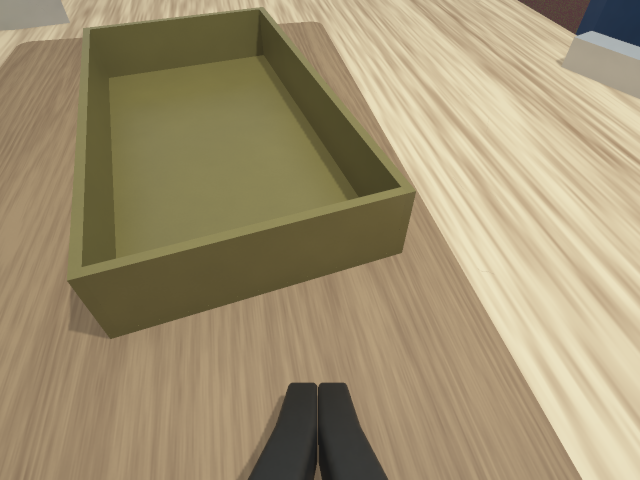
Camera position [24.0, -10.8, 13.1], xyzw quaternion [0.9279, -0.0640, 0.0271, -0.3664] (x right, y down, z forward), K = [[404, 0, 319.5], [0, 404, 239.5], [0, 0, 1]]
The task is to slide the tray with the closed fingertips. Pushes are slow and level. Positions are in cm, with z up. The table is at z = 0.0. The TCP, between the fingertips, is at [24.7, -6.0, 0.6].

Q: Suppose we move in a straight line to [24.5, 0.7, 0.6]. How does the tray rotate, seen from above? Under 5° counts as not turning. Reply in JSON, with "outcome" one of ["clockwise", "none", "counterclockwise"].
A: {"outcome": "none"}
